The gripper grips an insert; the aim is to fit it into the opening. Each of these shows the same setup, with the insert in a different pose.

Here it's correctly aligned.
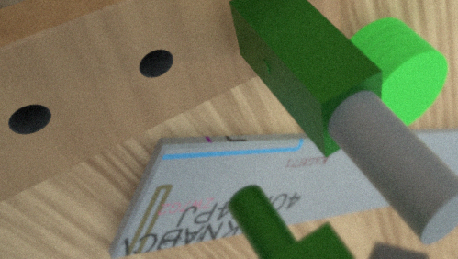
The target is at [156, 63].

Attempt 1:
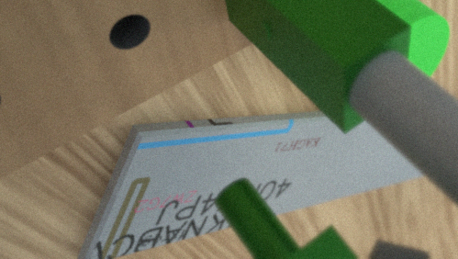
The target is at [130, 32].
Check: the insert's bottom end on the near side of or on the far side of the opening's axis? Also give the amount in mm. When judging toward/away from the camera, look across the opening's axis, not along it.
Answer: 7.6 mm to the far side

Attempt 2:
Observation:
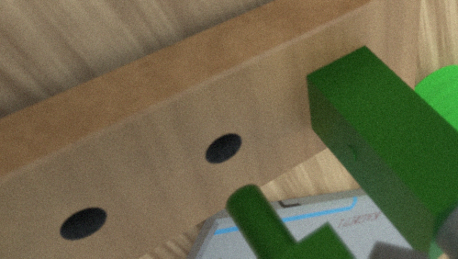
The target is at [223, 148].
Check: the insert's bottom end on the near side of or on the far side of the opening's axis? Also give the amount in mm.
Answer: 0.9 mm to the near side
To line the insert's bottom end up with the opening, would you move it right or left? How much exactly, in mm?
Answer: 1.3 mm right

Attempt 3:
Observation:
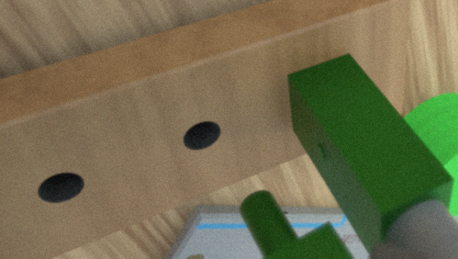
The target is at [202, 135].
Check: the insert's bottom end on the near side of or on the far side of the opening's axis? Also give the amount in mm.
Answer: 1.4 mm to the far side
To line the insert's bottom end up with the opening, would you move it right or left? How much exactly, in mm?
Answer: 2.4 mm left

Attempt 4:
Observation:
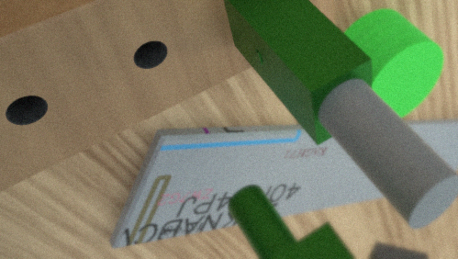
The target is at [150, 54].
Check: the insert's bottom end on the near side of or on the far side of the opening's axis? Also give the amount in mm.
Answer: 0.1 mm to the far side

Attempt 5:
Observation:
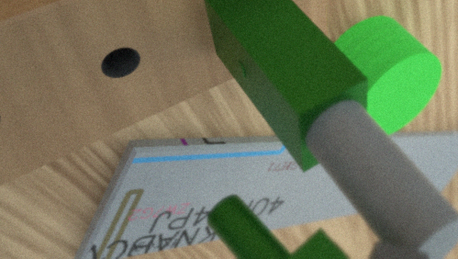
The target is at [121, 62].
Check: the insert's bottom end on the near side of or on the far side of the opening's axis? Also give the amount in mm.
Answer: 3.1 mm to the far side
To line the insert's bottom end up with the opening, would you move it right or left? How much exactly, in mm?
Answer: 1.7 mm left

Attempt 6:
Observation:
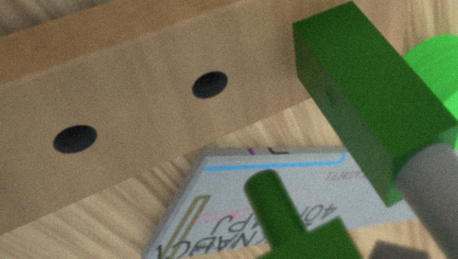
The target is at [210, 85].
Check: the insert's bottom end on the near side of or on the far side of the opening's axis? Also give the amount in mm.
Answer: 0.1 mm to the far side
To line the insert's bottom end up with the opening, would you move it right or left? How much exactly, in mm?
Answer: 0.1 mm right

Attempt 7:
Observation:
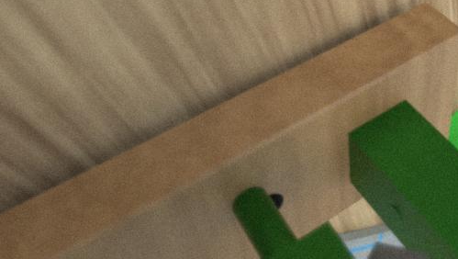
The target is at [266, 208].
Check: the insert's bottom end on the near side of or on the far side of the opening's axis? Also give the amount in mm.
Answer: 4.2 mm to the near side
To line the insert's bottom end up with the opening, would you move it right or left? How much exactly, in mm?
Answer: 1.1 mm right
